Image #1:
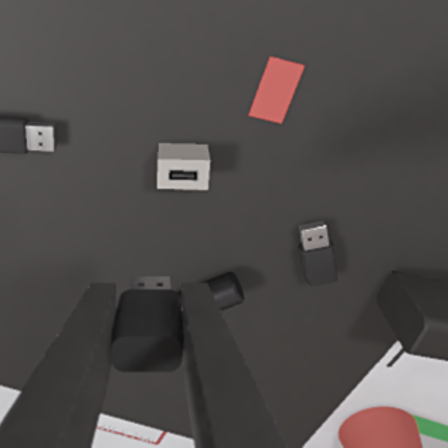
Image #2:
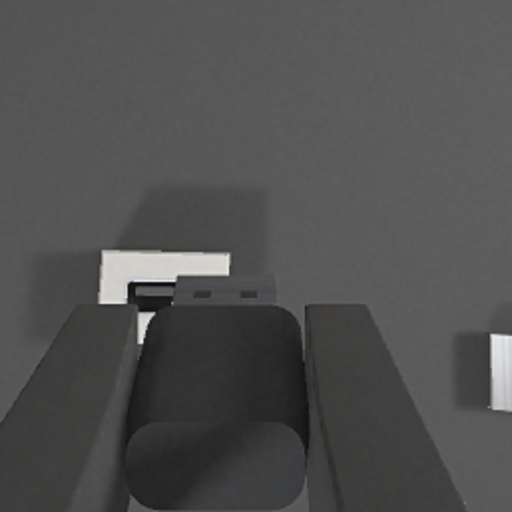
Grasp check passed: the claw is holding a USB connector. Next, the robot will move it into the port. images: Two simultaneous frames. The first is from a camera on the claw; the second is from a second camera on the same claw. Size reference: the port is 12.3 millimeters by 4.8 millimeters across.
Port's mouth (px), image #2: [163, 297]
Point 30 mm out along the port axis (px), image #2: [149, 305]
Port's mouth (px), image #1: [183, 175]
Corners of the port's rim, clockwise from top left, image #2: [128, 281], [200, 283], [198, 313], [126, 312]
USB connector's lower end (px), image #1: [151, 283]
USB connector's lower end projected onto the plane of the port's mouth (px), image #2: [229, 282]
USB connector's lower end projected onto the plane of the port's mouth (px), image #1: [157, 179]
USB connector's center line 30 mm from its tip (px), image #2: [217, 438]
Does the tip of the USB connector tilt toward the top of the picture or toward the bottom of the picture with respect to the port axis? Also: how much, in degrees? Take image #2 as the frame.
Up, 21.7°
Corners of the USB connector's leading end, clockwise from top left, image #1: [131, 276], [171, 276], [171, 291], [131, 291]
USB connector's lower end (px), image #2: [226, 292]
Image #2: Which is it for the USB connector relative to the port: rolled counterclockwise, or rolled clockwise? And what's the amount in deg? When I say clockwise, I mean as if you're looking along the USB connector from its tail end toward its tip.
Counterclockwise, 1.5°
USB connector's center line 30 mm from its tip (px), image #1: [147, 343]
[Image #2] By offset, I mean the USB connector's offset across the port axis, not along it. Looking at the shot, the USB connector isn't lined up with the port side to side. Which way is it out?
Right
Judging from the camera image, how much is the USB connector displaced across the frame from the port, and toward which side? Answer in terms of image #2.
11.2 mm toward the right
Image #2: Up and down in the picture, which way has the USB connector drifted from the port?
Up
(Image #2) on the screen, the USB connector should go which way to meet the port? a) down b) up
a
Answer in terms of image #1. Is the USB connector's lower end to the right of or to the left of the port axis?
Left
